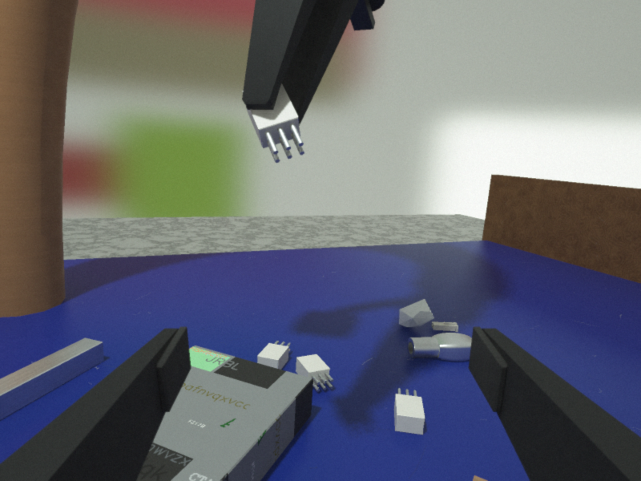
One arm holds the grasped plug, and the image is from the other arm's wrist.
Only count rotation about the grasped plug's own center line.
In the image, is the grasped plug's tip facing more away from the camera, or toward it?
Toward
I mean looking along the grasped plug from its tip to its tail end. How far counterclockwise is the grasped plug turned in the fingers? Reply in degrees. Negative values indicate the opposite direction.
-20
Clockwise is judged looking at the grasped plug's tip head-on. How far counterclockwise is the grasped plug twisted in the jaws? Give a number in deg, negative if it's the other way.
-20
